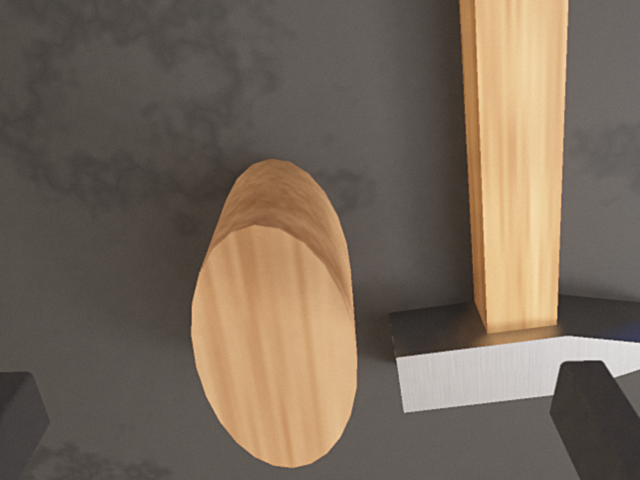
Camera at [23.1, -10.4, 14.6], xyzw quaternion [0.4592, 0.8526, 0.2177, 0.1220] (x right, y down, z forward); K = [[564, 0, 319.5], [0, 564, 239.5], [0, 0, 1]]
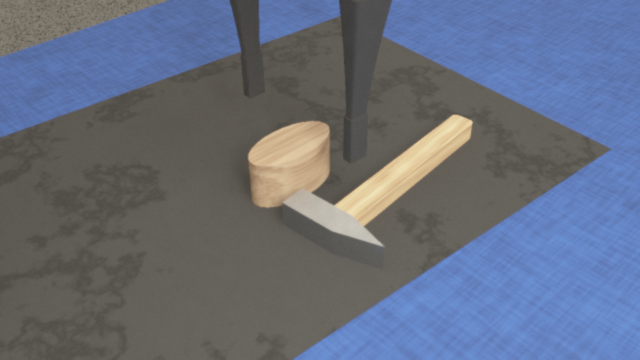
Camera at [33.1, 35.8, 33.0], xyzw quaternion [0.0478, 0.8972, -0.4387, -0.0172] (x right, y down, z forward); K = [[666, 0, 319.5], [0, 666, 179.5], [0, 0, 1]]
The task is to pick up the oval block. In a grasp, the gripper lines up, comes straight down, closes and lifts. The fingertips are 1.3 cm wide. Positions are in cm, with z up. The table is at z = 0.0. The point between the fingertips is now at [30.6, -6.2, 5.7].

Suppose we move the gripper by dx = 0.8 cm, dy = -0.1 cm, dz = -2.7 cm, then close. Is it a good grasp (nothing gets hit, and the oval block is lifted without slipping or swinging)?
Yes
